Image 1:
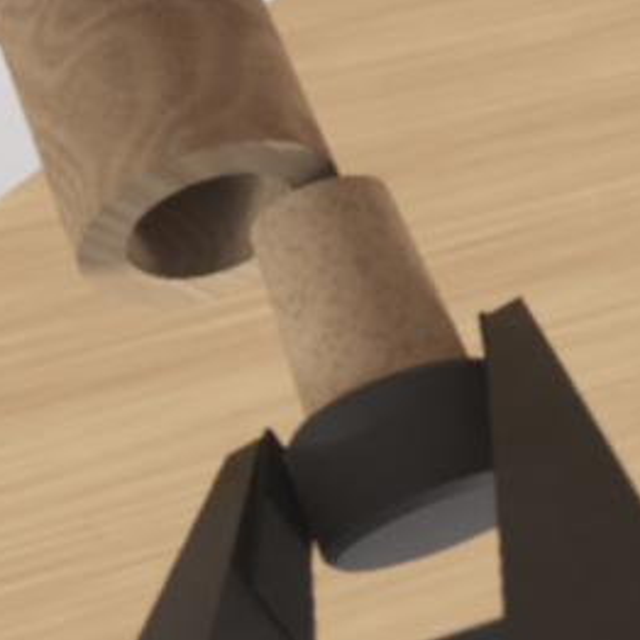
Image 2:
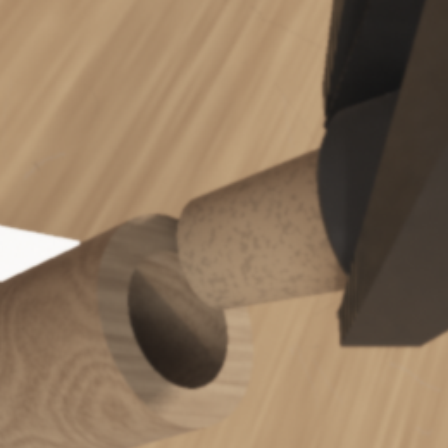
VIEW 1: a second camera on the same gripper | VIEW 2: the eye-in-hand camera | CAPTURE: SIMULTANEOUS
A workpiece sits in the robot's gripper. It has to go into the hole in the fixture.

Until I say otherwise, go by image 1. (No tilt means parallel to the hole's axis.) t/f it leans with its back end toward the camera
false
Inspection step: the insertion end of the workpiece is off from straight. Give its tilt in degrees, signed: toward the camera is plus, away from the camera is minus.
7°
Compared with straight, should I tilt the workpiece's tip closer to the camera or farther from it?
Farther from the camera.
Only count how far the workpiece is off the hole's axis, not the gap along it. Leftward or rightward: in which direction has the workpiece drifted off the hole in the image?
Rightward
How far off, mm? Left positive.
-10.3 mm
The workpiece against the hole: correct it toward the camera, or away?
toward the camera
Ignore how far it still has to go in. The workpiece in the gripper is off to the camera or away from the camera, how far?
Away from the camera, 1.6 mm.
